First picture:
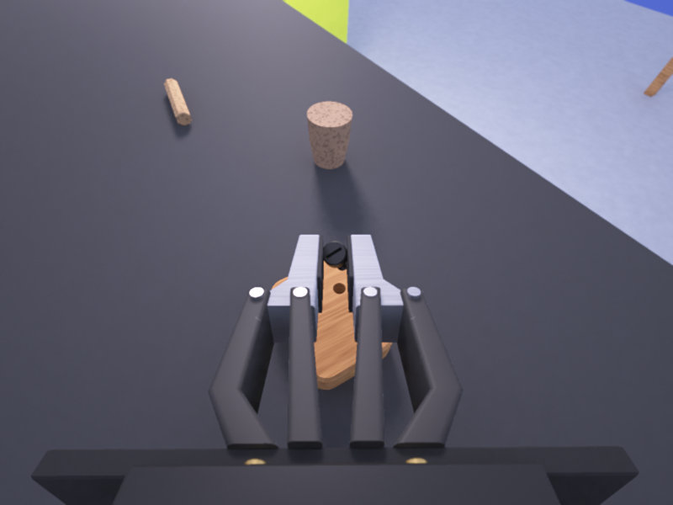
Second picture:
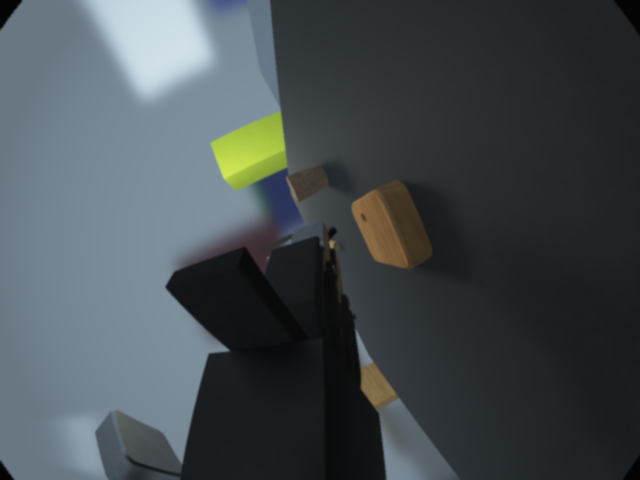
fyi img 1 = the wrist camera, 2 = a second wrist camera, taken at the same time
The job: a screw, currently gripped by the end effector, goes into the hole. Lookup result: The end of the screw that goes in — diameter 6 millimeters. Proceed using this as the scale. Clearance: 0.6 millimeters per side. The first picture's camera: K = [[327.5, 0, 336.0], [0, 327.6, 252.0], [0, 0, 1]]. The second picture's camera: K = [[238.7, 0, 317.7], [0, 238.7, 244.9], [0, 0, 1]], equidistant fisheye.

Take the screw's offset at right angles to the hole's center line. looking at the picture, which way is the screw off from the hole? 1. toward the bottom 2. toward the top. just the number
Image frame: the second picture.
2

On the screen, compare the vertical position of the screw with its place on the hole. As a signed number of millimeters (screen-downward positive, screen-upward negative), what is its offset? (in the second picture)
-1 mm

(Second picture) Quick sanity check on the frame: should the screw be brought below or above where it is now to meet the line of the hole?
Below

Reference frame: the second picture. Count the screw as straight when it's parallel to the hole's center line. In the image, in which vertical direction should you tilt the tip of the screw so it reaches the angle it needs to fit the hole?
Down
